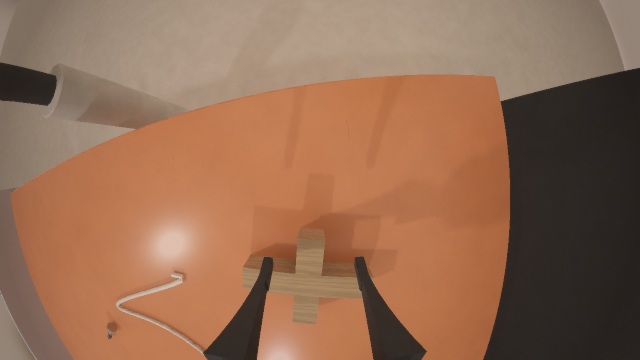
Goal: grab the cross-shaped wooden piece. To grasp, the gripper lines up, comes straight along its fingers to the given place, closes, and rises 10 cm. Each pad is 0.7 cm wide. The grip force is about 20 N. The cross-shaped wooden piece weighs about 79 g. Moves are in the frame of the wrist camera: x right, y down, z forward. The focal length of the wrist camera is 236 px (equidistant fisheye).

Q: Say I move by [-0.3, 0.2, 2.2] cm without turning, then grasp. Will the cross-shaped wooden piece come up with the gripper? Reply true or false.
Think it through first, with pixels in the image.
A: Open fingertips: [274, 255] and [347, 255]
Their height above the table: 2.4 cm
Way in: clear.
The fingers overlap it by 0.8 cm from their tips.
Width at the pads: 2.3 cm
Once gripped, the pads press on it about 5° from head-on.
Weight: about 79 g
Center of mass: [307, 277]
The pads can hold that.
Answer: true

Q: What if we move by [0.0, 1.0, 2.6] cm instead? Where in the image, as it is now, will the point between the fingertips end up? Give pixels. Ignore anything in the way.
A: [314, 262]

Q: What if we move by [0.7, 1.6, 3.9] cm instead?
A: [322, 263]

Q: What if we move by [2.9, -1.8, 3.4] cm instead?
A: [346, 230]

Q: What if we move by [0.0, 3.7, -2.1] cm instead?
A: [313, 315]

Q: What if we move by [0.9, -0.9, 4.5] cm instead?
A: [324, 237]

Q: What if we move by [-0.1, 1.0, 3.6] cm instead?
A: [314, 259]

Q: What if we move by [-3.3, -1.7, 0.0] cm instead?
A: [271, 241]
